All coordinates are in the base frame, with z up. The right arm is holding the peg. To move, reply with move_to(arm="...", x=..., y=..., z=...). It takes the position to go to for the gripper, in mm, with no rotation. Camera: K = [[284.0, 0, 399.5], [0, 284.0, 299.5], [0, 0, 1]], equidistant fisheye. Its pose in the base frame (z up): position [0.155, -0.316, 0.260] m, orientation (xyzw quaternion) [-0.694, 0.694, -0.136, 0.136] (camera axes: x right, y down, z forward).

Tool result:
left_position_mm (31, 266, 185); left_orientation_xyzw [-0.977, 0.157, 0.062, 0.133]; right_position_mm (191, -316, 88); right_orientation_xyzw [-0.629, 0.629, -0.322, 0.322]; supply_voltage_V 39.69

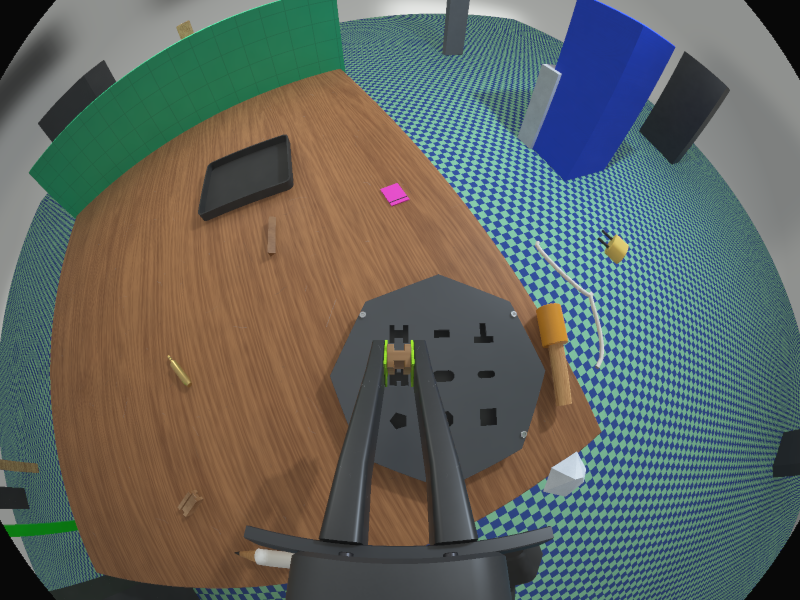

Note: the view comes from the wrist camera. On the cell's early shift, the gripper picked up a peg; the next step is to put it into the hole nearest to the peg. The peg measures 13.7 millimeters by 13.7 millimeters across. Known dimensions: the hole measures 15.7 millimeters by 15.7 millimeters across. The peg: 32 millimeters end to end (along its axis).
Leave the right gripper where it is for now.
move_to(arm="right", x=191, y=-316, z=88)
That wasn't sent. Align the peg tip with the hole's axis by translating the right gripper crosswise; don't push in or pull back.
move_to(arm="right", x=189, y=-316, z=88)
